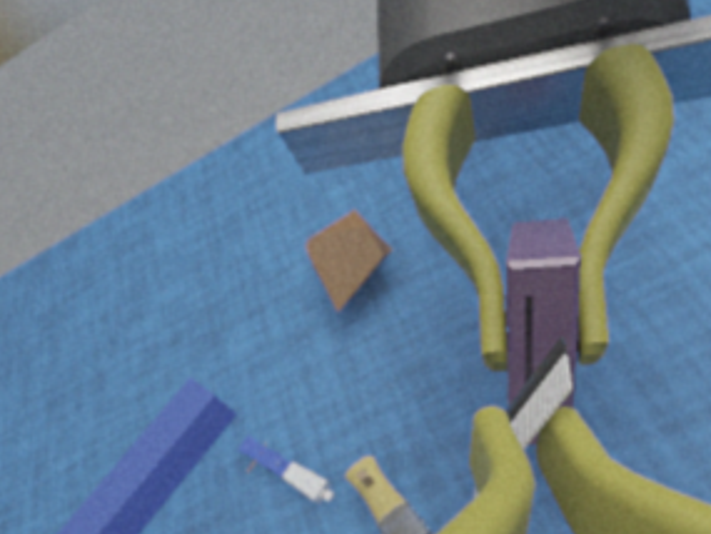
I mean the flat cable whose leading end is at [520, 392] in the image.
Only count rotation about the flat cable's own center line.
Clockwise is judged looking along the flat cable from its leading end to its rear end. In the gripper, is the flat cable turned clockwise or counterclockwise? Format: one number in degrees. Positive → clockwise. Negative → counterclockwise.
-26

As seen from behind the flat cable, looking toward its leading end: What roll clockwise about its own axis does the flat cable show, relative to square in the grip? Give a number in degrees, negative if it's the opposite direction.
26
